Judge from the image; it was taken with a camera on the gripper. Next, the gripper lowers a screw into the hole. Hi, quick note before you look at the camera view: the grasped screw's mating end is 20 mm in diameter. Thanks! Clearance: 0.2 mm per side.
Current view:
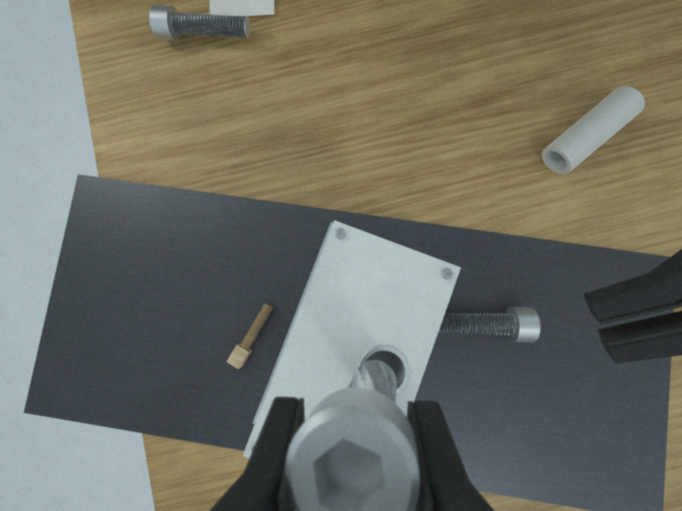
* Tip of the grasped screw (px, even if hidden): [375, 380]
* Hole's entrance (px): [384, 371]
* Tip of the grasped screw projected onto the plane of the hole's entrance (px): [374, 377]
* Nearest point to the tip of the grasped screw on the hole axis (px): [385, 374]
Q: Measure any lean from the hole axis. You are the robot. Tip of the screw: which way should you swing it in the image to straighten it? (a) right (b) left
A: b
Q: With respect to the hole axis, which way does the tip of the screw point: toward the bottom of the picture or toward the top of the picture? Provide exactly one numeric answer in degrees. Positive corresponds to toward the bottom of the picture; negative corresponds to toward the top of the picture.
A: 0
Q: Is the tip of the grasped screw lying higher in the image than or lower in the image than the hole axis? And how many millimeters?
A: Lower, 2.7 mm
